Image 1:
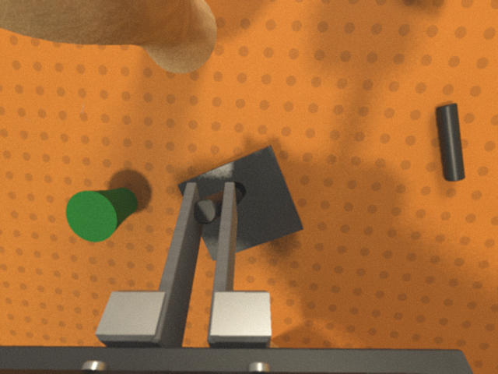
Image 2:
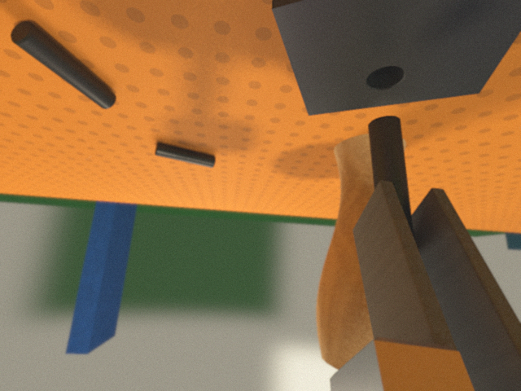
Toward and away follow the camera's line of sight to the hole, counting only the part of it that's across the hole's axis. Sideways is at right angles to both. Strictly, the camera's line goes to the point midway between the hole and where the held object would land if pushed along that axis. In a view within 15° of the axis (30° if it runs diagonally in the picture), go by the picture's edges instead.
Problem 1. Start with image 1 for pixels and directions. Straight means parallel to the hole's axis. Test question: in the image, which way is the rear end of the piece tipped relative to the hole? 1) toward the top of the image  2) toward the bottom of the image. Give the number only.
1
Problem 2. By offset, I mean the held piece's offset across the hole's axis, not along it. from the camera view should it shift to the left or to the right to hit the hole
to the left
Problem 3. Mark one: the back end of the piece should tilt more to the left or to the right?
right
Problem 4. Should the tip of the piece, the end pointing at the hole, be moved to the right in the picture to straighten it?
No
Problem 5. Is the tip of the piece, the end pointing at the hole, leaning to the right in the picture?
Yes
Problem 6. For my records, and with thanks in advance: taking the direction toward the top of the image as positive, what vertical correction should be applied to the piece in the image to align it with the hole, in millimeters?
-1 mm
